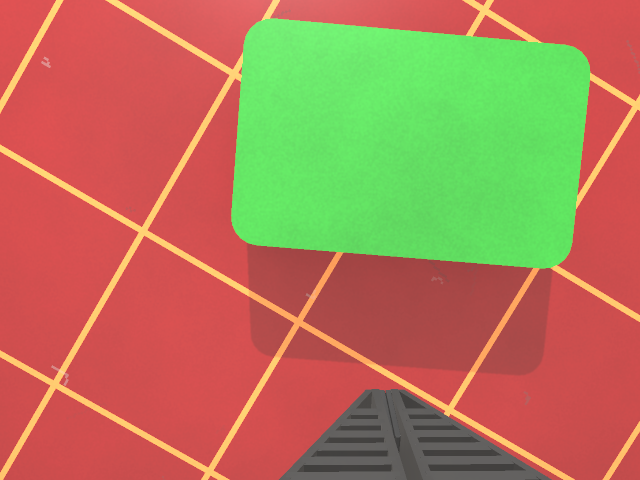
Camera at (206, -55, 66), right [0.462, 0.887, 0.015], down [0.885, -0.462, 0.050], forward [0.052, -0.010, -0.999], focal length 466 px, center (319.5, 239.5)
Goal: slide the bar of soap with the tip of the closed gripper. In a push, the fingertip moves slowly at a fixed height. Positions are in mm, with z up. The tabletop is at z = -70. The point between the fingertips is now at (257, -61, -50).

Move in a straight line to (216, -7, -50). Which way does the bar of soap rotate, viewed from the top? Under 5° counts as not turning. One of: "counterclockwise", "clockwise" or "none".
counterclockwise

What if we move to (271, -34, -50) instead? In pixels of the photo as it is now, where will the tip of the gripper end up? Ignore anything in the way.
(504, 401)
